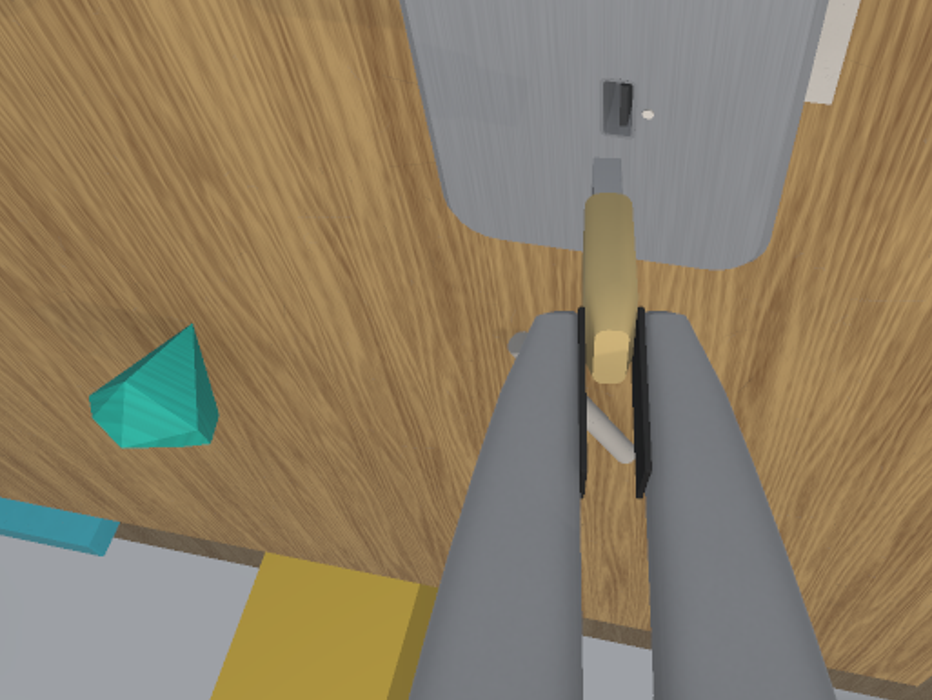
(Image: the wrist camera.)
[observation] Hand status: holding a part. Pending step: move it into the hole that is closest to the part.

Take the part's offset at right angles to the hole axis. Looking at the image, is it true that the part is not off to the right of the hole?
No
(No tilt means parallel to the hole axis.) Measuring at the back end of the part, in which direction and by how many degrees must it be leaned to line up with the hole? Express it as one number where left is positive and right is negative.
+9.0°
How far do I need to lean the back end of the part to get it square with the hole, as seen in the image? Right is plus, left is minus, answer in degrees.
-9.0°
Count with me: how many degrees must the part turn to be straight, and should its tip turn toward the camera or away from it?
15.9 degrees, toward the camera.
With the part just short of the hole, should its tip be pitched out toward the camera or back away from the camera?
Out toward the camera
